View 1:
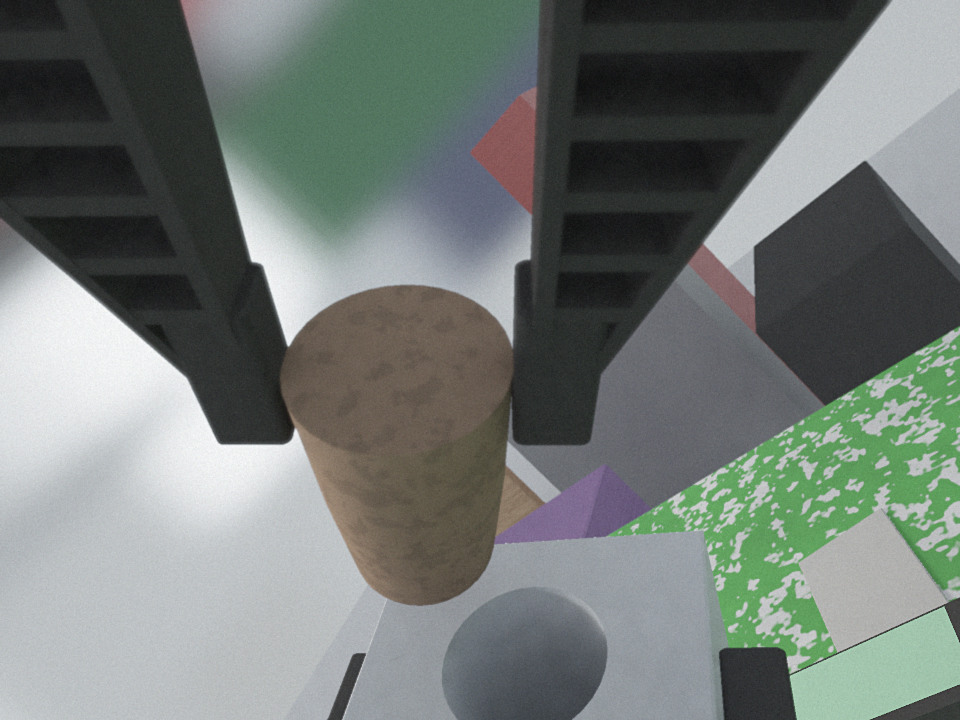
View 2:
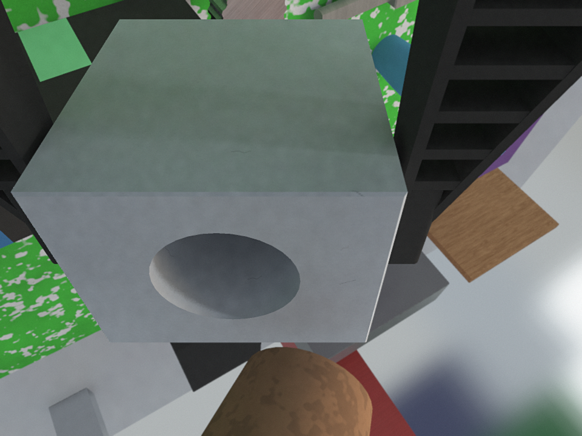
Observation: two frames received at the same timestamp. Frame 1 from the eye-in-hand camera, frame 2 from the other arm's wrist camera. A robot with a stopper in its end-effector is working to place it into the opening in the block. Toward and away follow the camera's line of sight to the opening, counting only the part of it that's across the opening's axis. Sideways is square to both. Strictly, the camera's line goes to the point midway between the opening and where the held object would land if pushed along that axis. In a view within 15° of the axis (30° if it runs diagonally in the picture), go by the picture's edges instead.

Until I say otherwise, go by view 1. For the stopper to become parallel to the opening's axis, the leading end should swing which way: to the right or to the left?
right
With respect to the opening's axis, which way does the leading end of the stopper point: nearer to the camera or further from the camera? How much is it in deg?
further, 21°
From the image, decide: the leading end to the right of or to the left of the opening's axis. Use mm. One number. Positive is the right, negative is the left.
-6.1
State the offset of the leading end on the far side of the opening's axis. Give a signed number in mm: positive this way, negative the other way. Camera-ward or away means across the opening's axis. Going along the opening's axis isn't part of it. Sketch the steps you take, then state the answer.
View 1: leading end at (424, 537), opening at (522, 656)
View 2: leading end at (305, 393), opening at (225, 281)
Let g be the gap along the axis, d the offset away from view 1's camera, and s the offset to the right in view 1
s ≈ -6.1 mm
In view 1 it looks 23.8 mm out along the axis: 0.62 g + 0.78 d + 0.03 s = 23.8
In view 2 it looks 16.6 mm across the axis (right is positive): 0.68 d - 0.73 s = 16.6
Solving: g = 16.2 mm, d = 17.9 mm
Answer: 17.9
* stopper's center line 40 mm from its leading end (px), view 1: (400, 381)
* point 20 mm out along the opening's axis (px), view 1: (484, 573)
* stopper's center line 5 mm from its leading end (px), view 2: (297, 418)
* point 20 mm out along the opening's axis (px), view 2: (212, 390)
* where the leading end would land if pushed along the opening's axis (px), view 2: (304, 314)
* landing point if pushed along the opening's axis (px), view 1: (454, 599)
